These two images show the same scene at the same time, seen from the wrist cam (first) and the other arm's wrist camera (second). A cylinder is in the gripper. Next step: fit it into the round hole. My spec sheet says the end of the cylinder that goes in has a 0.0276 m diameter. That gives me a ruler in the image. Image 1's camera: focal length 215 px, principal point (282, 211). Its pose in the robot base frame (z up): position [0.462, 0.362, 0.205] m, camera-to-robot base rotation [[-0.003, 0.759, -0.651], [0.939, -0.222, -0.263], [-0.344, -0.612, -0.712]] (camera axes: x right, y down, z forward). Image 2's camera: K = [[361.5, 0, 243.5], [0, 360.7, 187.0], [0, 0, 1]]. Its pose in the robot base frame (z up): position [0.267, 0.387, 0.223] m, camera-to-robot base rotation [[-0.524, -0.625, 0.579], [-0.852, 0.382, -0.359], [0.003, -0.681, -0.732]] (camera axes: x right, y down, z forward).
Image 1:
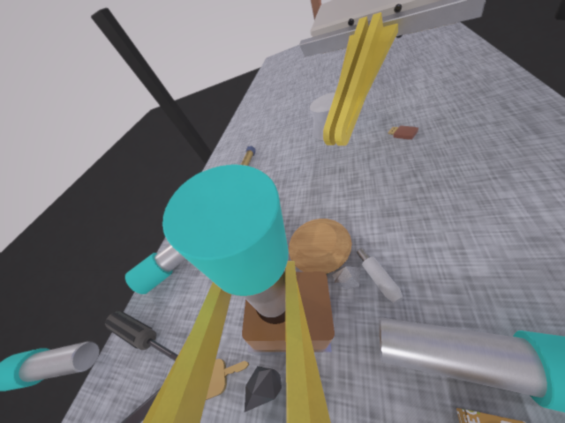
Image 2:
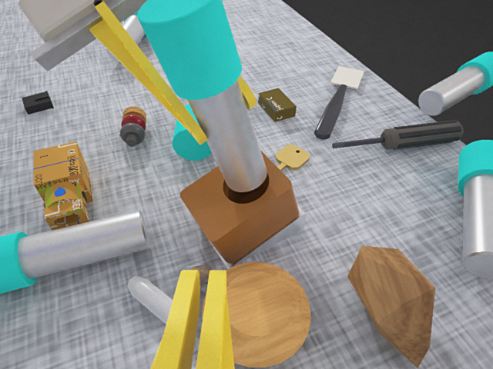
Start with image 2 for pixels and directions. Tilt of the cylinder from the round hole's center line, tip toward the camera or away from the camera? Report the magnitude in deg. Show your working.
If it were straight, the cylinder would be seen about 38° from end-on
It's seen about 44° from end-on
Its rear end leans 44 - 38 = 6° away from the camera, so its tip points toward the camera
Answer: Toward, 6°
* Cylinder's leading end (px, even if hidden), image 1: (272, 297)
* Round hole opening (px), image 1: (275, 301)
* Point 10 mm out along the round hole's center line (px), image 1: (274, 296)
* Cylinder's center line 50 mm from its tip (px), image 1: (259, 274)
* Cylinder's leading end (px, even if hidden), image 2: (246, 176)
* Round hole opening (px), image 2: (245, 183)
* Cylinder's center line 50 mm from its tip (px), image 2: (223, 118)
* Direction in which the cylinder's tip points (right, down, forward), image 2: [0.26, 0.62, 0.74]
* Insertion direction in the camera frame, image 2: [0.25, 0.54, 0.81]
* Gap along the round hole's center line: 6.4 mm
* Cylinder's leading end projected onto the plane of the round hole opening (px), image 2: (249, 181)
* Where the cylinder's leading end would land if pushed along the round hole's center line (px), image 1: (272, 300)

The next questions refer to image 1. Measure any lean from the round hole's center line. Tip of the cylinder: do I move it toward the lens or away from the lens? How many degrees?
Toward the lens, 4°

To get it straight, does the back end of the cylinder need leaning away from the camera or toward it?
Away from the camera
